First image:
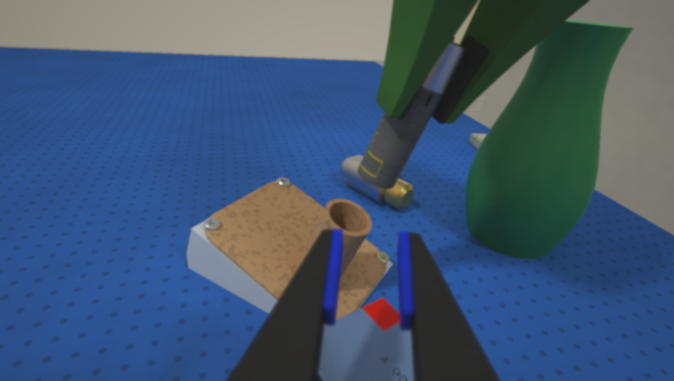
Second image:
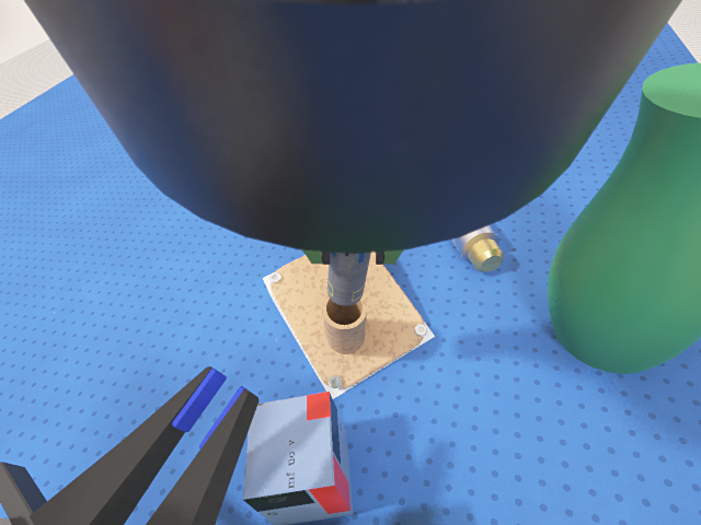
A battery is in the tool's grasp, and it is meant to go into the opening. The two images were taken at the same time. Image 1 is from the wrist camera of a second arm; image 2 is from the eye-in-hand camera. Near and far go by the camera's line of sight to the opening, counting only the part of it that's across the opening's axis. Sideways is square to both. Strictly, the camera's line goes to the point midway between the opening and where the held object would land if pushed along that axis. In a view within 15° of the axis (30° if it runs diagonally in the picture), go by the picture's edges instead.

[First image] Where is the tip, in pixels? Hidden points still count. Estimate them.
(375, 178)
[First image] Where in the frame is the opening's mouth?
(348, 216)
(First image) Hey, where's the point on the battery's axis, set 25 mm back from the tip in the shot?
(407, 114)
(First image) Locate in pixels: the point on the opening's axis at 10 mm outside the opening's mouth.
(358, 198)
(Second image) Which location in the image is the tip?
(345, 290)
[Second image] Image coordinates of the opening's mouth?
(344, 307)
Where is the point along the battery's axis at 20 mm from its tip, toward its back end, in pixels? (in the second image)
(349, 260)
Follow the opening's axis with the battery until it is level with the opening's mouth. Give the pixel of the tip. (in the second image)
(346, 311)
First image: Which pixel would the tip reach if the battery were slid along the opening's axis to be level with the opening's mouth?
(352, 219)
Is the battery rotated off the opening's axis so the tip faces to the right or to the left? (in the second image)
left
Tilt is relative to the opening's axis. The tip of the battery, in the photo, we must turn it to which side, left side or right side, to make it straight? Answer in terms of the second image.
right
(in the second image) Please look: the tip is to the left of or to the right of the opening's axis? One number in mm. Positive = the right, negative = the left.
0.7
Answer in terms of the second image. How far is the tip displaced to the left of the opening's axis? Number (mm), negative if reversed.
-0.7
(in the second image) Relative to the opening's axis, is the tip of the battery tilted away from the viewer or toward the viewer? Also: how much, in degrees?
toward, 8 degrees
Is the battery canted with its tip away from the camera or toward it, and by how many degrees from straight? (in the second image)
Tip toward the camera, 8°
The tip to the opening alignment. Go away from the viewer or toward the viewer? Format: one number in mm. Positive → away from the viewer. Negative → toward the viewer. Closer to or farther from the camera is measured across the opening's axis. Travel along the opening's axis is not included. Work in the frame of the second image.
1.8
